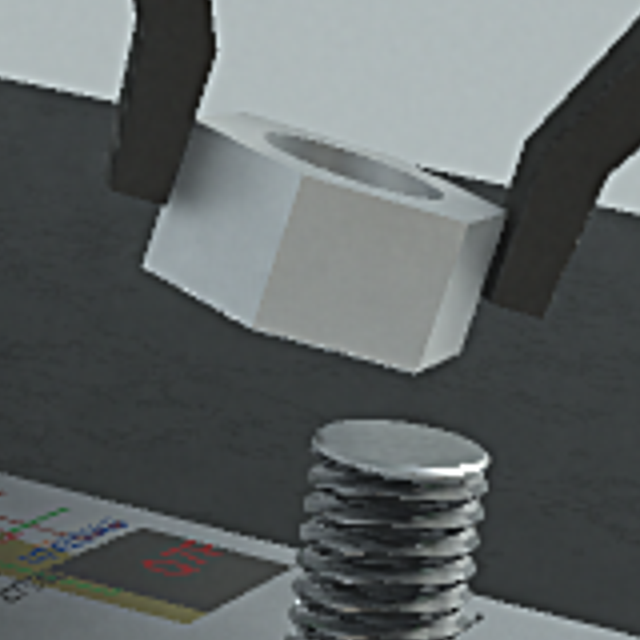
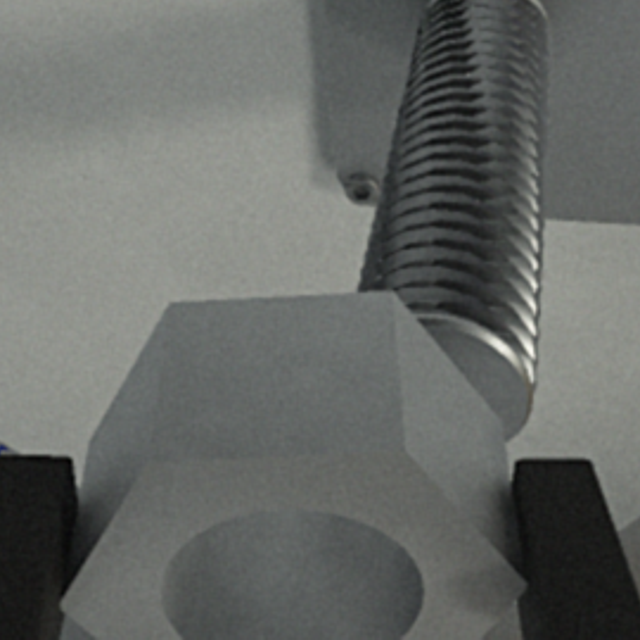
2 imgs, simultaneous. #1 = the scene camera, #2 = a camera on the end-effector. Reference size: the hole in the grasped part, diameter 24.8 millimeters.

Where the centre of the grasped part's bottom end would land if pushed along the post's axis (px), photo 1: (289, 419)
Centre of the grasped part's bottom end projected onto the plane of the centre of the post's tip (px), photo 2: (318, 334)
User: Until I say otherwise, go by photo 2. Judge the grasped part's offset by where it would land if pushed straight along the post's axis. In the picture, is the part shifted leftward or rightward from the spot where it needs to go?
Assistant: It's shifted leftward.
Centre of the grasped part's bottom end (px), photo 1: (304, 312)
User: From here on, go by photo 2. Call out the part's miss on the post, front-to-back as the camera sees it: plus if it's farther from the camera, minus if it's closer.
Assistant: -6 mm
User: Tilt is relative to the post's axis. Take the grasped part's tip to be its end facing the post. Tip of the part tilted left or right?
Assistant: Left
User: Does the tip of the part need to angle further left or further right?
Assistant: Further right
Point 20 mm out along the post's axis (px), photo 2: (416, 533)
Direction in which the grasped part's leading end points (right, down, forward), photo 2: [-0.01, -0.54, 0.84]
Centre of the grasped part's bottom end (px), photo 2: (294, 429)
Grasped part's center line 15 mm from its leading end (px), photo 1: (340, 204)
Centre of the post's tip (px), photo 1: (403, 443)
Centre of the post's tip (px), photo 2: (435, 394)
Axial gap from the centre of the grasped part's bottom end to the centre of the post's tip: 1.5 cm
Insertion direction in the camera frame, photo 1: [-0.16, 0.96, 0.22]
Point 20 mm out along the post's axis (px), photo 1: (424, 295)
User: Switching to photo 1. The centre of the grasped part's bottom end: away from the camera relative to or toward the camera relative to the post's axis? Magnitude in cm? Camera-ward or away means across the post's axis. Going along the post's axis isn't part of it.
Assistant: 0.4 cm away
